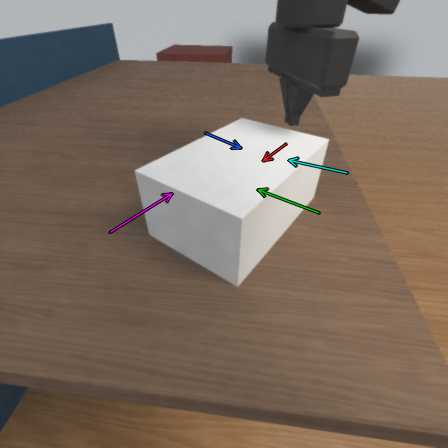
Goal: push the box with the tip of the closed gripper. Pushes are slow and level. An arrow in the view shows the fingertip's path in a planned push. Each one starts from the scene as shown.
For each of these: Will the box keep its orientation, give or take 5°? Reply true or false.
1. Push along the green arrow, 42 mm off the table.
true
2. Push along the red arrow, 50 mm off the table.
true
